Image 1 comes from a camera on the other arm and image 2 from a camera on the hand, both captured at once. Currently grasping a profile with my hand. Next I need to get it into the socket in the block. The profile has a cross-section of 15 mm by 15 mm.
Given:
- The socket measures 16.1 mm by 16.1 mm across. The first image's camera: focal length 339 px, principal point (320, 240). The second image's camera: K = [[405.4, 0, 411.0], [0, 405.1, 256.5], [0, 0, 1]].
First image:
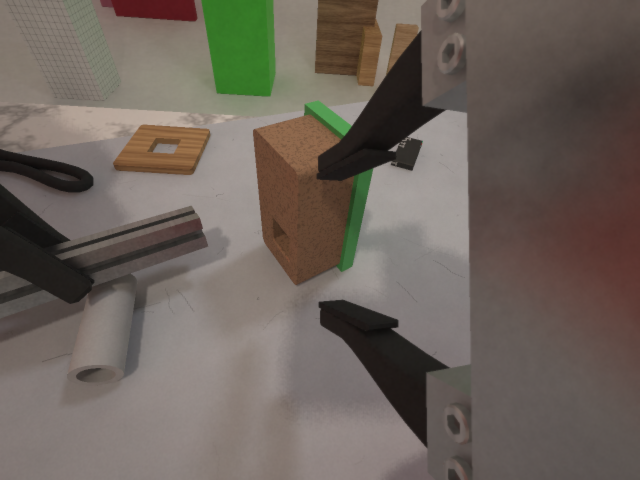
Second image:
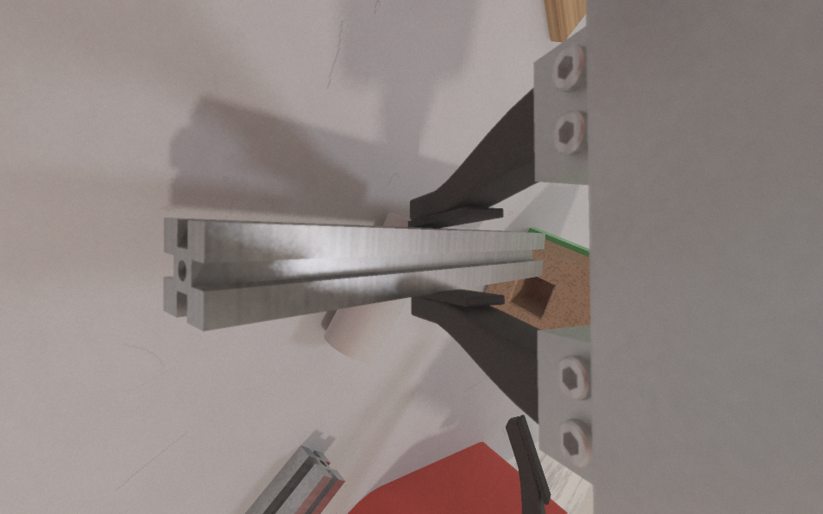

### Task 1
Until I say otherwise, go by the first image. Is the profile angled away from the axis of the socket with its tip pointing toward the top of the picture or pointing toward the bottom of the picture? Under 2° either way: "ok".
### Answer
down

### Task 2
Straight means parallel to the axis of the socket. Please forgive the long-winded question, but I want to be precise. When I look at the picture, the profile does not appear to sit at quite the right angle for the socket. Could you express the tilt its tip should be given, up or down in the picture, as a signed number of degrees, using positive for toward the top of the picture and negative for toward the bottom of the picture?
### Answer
+3°

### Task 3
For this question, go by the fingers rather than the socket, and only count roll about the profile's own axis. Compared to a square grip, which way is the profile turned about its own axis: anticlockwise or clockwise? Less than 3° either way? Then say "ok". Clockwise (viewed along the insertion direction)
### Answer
clockwise

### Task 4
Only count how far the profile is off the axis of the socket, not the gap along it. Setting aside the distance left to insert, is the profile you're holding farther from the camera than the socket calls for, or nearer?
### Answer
Farther

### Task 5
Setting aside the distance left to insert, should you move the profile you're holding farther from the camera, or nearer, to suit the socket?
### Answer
Nearer

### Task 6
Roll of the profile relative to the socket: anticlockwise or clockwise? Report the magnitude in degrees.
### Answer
anticlockwise, 17°

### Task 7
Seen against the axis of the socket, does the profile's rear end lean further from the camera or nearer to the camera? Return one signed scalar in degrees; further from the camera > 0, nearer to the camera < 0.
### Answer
0

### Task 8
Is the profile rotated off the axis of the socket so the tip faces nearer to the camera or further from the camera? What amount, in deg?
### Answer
0°
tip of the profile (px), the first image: (199, 225)
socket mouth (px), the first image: (279, 238)
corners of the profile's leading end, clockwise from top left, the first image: (191, 205), (199, 217), (208, 246), (199, 233)
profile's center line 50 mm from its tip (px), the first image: (75, 265)
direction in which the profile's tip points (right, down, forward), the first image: [0.85, -0.33, 0.41]
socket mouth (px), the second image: (530, 293)
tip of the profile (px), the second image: (523, 252)
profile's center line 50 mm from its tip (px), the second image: (442, 256)
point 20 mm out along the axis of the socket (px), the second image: (507, 299)
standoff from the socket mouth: 29 mm
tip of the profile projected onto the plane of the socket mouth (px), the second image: (556, 249)
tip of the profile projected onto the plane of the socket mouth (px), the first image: (257, 204)
